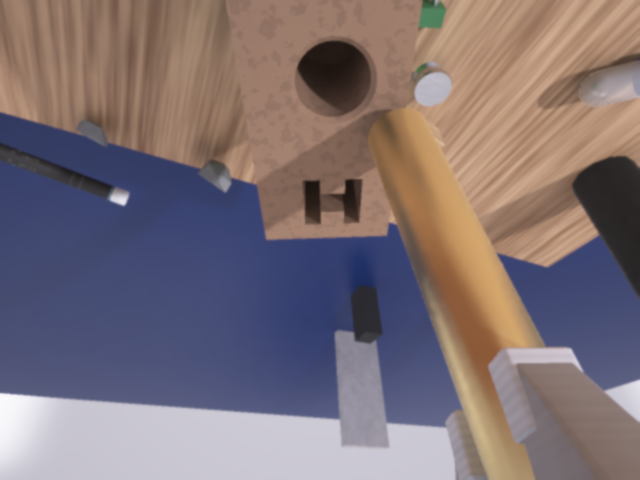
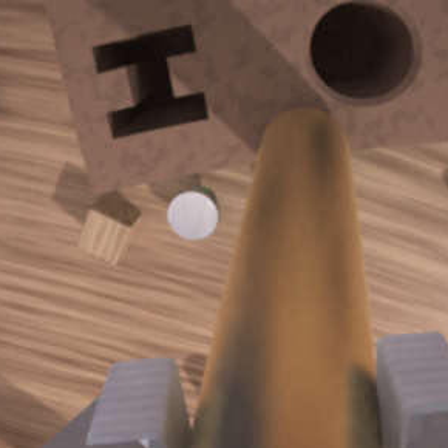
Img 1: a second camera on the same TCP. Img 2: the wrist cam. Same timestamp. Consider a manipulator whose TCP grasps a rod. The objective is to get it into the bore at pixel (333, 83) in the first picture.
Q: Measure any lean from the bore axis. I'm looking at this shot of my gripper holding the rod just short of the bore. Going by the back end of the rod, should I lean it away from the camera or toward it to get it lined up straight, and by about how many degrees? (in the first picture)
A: Toward the camera, 9°
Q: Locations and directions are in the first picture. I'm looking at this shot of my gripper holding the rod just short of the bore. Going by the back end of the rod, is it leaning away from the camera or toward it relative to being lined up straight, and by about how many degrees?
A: Away from the camera, 9°
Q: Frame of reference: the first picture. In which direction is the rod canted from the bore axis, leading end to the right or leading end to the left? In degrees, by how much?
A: 5° left
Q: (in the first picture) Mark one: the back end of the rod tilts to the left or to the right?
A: right
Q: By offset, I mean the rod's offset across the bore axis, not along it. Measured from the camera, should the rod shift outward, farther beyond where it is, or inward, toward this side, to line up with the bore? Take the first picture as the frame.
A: Inward
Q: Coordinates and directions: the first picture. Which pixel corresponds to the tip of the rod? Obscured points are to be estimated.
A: (395, 131)
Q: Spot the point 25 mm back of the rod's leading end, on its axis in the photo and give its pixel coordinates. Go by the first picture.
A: (415, 177)
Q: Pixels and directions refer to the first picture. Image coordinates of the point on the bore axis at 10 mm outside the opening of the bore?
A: (334, 96)
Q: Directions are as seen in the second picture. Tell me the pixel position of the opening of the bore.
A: (363, 50)
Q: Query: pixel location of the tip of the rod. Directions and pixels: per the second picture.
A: (305, 146)
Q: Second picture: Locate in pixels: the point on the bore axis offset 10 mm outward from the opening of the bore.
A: (371, 51)
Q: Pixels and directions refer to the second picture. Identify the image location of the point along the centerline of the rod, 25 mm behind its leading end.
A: (302, 183)
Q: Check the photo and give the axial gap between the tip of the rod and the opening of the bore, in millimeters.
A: 1.7
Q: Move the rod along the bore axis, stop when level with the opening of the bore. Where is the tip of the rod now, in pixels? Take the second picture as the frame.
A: (304, 145)
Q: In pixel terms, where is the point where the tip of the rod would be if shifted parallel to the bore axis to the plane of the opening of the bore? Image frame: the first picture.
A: (394, 128)
